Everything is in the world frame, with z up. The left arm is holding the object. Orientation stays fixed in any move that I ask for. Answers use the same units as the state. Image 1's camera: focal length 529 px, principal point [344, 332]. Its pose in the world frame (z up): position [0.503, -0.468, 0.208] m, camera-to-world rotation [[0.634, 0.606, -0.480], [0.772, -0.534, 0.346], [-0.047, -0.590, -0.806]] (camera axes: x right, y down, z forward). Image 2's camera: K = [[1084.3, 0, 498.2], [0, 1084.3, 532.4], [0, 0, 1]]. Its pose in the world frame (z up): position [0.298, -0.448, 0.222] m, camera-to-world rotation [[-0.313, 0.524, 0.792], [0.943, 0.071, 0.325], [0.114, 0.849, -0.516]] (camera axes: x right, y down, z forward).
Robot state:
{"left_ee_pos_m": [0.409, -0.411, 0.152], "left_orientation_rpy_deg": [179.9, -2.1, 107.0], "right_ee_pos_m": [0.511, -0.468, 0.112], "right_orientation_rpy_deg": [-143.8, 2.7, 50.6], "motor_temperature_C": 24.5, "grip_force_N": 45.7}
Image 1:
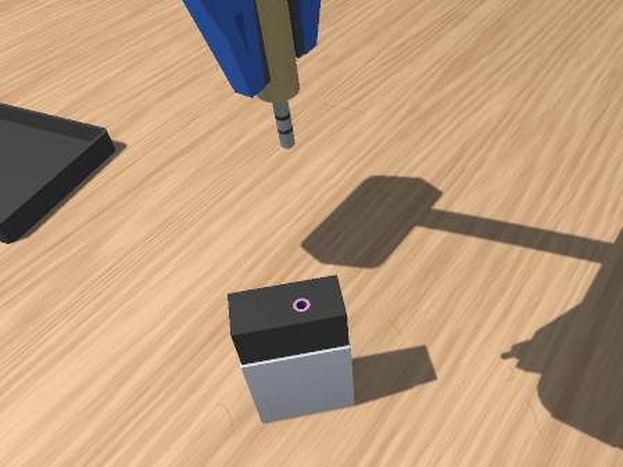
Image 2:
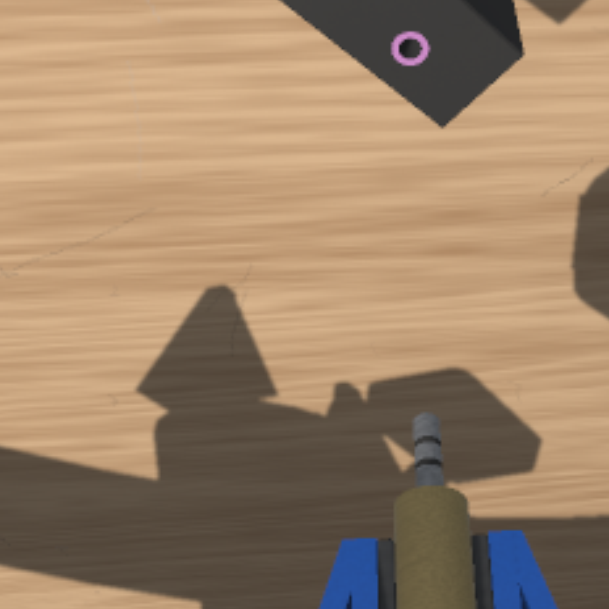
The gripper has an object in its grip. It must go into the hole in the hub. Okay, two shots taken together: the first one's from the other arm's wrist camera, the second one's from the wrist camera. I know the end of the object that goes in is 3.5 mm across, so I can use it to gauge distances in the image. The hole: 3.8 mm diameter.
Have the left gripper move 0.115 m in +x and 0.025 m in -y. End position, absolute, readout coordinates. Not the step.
[0.524, -0.436, 0.152]
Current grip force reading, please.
45.7 N
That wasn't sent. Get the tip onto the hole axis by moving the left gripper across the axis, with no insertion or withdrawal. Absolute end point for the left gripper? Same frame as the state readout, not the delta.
[0.401, -0.410, 0.152]
